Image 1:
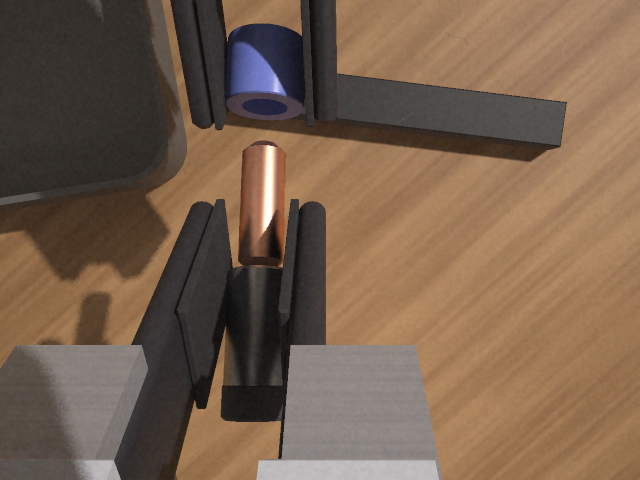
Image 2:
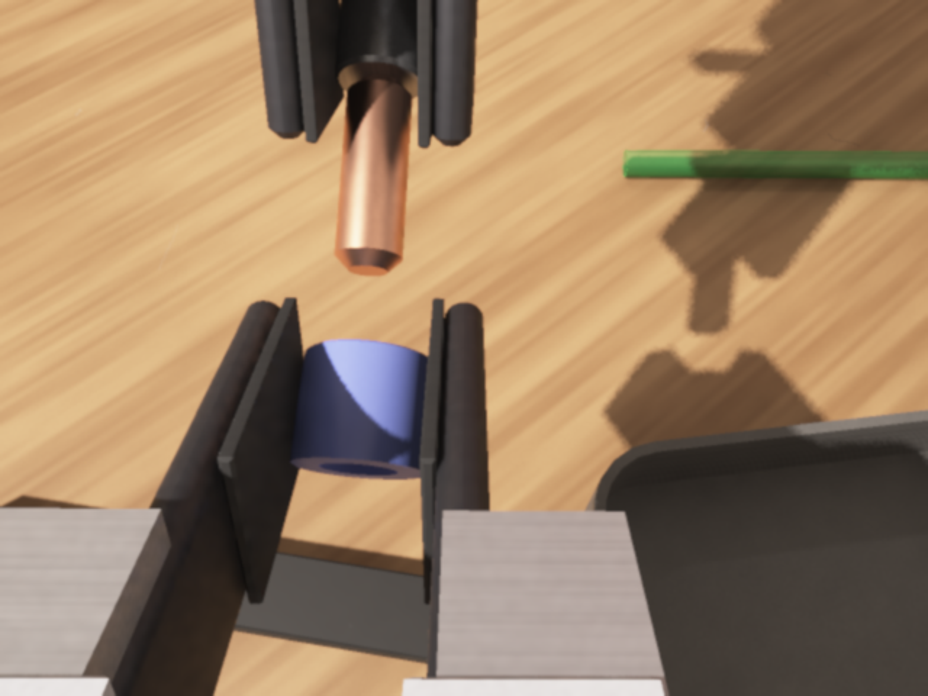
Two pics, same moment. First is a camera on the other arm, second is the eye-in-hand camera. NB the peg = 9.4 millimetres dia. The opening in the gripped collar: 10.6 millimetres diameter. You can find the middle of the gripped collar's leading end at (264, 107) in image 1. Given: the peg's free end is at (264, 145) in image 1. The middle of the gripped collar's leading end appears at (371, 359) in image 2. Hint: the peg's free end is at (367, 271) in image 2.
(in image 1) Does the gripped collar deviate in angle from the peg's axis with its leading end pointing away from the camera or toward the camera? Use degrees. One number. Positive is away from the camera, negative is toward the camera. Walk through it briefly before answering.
Leading end at (264, 107)
10 mm back along its center line: (266, 66)
If it were straight, that would be at (266, 68)
The difference has a component of 3.3 px toward the camera
At about 2.37 px/mm, that's 3.3 / 2.37 = 1.4 mm
Its tail end leans asin(1.4 / 10) = 8° that way, so its leading end points away from the camera
Final answer: 8
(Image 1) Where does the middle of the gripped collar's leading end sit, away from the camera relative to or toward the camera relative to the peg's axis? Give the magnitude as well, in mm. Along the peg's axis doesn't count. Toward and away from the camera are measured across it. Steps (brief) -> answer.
Image 1: leading end at (264, 107), peg at (264, 145)
Image 2: leading end at (371, 359), peg at (367, 271)
Let g be the gap along the axis, d the offset away from image 1's camera, and s the offset to the right in image 1
s ≈ -0.2 mm
In image 1 it looks 8.8 mm out along the axis: 0.91 g - 0.41 d = 8.8
In image 2 it looks 12.2 mm out along the axis: 0.97 g + 0.25 d + 0.07 s = 12.2
Solving: g = 11.5 mm, d = 4.1 mm
Final answer: Away, 4.1 mm
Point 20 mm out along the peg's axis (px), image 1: (266, 64)
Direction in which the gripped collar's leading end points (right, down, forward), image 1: [-0.03, 0.99, -0.11]
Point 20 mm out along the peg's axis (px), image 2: (357, 416)
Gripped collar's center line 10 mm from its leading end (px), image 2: (363, 429)
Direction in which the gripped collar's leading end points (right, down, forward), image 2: [0.07, -0.95, 0.30]
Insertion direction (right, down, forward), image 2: [0.04, -0.99, 0.16]
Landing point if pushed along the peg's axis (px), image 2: (376, 279)
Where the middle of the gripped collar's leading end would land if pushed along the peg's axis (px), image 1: (263, 153)
